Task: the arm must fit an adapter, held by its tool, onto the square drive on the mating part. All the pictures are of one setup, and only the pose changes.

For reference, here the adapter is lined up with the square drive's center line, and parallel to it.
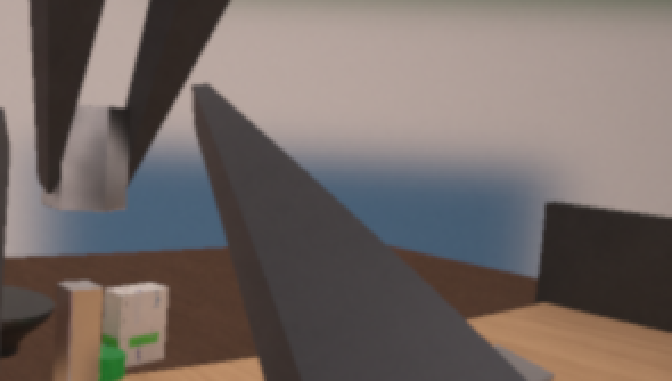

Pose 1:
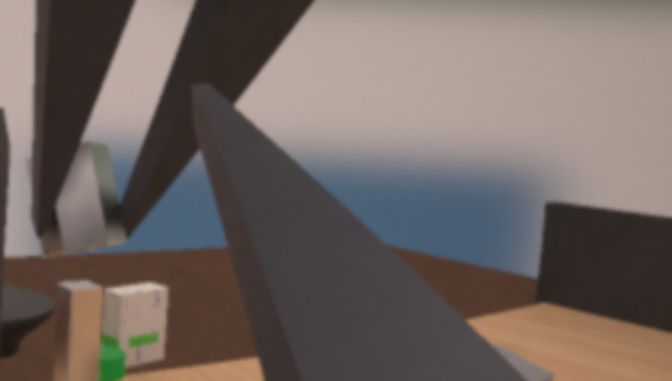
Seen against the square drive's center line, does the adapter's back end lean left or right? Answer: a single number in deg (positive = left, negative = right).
13

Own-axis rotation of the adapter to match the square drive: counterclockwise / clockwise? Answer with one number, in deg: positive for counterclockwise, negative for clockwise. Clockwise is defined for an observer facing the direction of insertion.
-5
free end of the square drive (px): (79, 285)
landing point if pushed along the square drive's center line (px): (83, 287)

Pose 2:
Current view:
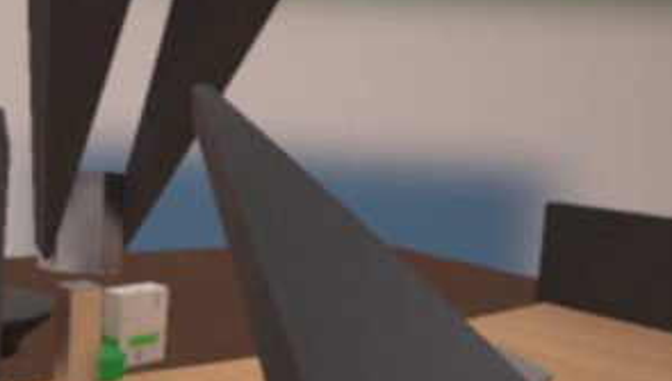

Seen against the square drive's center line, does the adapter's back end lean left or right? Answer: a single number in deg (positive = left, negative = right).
0

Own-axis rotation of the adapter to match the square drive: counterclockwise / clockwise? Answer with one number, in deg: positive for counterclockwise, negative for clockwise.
0
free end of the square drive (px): (79, 285)
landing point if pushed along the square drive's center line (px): (78, 283)

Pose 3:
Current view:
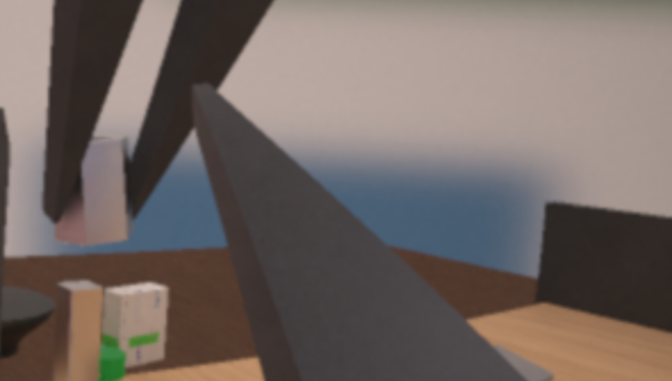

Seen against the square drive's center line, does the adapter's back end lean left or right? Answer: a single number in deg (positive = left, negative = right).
6

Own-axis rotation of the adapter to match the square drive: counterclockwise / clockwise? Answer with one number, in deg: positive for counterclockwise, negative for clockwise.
-21
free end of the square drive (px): (79, 285)
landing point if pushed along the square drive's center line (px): (92, 281)

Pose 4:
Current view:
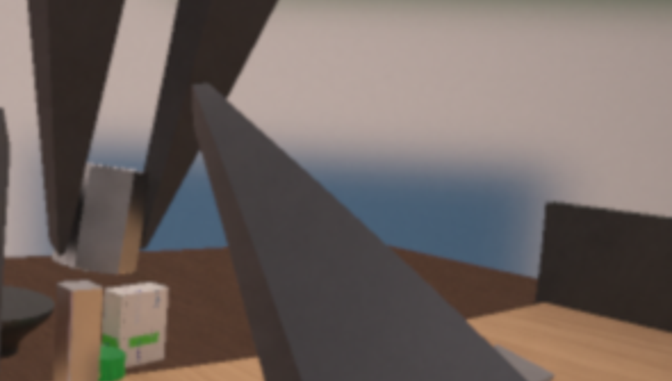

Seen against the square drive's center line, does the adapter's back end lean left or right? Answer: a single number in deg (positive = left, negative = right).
-6

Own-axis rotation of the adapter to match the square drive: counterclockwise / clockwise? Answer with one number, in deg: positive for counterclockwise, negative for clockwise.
-5
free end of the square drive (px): (79, 285)
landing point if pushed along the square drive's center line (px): (92, 286)

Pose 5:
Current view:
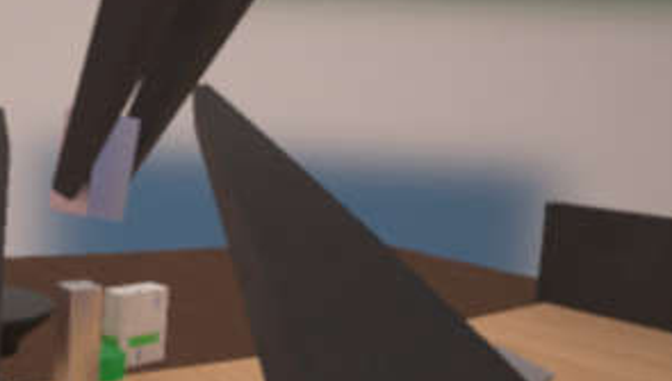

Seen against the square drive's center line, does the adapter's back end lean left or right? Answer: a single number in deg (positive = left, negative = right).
-8

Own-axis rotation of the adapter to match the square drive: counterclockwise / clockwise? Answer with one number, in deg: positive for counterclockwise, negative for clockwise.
-30
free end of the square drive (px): (79, 285)
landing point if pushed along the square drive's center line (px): (82, 284)

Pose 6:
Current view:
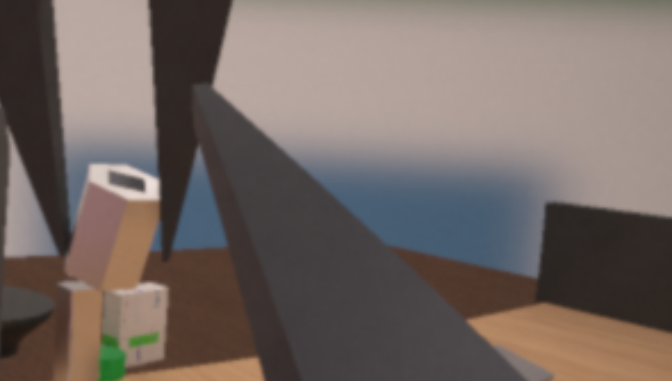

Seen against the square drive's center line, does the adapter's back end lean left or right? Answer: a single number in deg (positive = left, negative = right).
-12

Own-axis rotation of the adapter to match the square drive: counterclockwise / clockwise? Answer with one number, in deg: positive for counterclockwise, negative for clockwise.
27
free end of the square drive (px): (79, 285)
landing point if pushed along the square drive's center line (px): (99, 287)

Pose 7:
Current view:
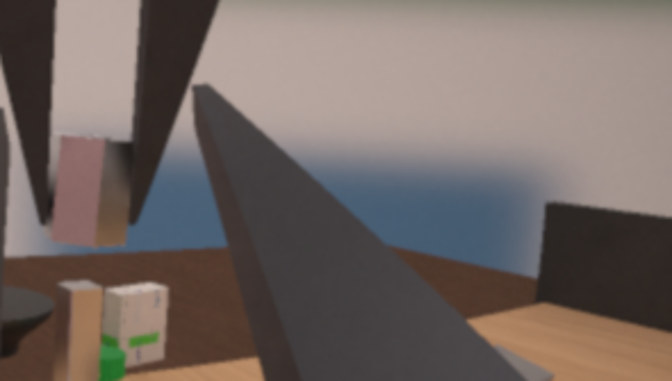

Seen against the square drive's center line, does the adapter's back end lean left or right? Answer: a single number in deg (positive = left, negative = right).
-3

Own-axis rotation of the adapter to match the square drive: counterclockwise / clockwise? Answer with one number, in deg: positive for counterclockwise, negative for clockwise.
14
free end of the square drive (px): (79, 285)
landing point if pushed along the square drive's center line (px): (81, 290)
